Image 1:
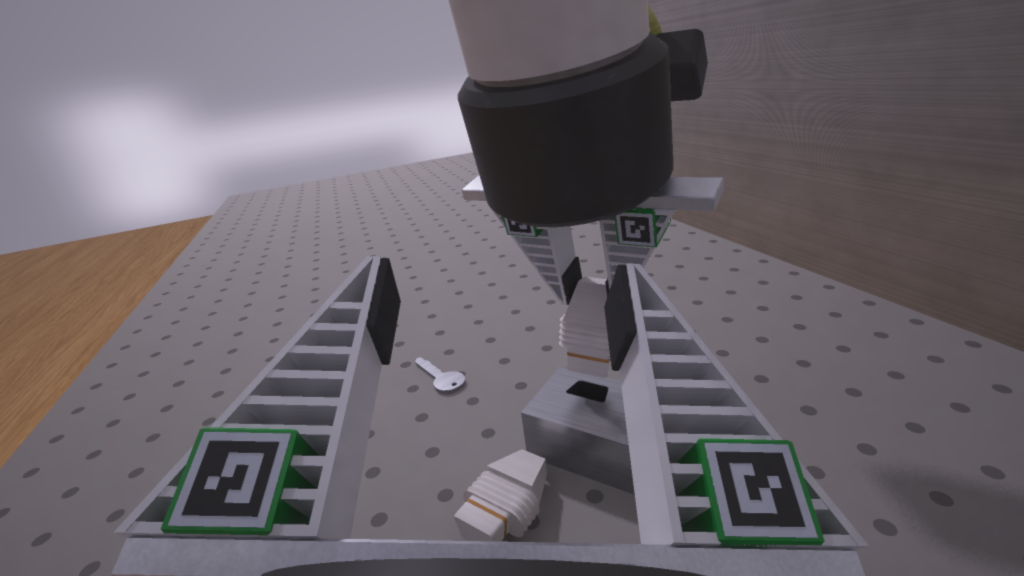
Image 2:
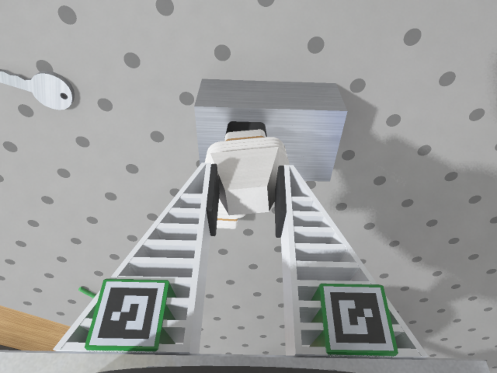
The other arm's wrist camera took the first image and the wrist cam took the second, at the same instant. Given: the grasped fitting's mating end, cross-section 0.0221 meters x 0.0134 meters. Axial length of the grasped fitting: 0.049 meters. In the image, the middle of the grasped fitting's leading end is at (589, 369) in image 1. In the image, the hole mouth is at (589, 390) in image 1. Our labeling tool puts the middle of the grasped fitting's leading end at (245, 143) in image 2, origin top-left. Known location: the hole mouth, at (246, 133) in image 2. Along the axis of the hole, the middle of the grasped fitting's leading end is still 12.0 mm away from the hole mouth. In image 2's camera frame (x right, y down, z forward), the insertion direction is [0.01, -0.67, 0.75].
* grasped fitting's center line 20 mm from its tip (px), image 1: (591, 334)
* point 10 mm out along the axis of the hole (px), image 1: (588, 375)
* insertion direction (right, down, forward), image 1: [0.12, 0.90, 0.42]
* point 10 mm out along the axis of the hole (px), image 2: (245, 145)
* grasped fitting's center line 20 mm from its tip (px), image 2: (246, 162)
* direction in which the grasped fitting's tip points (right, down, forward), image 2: [-0.03, -0.50, 0.86]
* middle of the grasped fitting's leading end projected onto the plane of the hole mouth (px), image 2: (246, 129)
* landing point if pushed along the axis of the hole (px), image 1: (590, 388)

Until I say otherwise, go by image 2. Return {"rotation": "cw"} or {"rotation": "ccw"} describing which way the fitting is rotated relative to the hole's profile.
{"rotation": "ccw"}

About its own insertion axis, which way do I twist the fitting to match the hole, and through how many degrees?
Clockwise, through 7 degrees.

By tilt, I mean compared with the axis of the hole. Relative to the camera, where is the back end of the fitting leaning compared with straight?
Toward the camera

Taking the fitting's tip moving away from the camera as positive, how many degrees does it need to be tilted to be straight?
-11°

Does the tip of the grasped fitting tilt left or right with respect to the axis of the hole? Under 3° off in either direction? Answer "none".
none

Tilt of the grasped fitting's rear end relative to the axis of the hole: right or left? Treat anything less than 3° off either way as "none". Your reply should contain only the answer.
none

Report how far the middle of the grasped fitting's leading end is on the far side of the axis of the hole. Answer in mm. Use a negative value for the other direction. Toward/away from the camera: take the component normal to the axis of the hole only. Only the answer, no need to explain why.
-2
